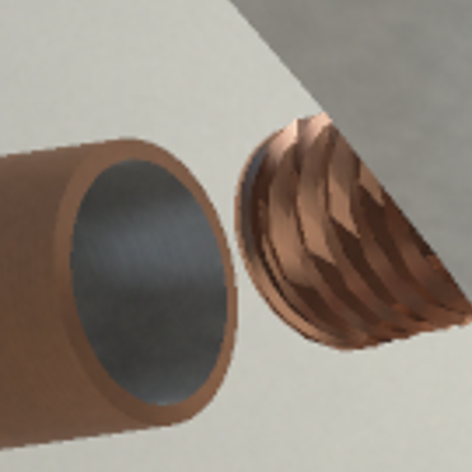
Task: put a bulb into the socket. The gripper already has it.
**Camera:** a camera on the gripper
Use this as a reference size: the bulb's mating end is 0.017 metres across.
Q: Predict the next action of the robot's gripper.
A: Swing the bulb's rear end 7 degrees toward the bottom of the picture and 21 degrees away from the viewer, pivoting on its leading end. Shift the bulb 0.001 m toward the bottom of the picture. Then slide it straight in.
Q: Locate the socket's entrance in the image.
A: [156, 281]
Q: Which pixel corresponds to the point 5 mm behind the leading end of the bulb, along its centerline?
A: [385, 220]
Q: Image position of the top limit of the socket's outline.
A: [135, 159]
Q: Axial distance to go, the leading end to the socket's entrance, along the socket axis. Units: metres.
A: 0.013 m
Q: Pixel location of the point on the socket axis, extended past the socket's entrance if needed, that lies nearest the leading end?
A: [335, 256]
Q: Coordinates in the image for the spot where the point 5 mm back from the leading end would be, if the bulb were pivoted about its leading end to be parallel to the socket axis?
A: [402, 227]
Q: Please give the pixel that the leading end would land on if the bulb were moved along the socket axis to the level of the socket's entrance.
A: [153, 262]
